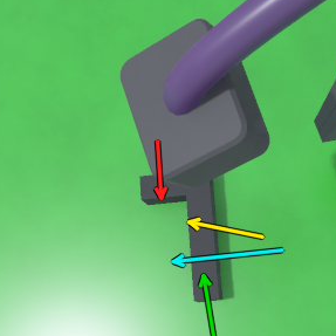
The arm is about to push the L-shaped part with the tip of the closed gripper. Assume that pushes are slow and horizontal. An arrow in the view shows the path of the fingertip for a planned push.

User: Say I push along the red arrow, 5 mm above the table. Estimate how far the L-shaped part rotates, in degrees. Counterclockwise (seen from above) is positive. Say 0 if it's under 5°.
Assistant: 13
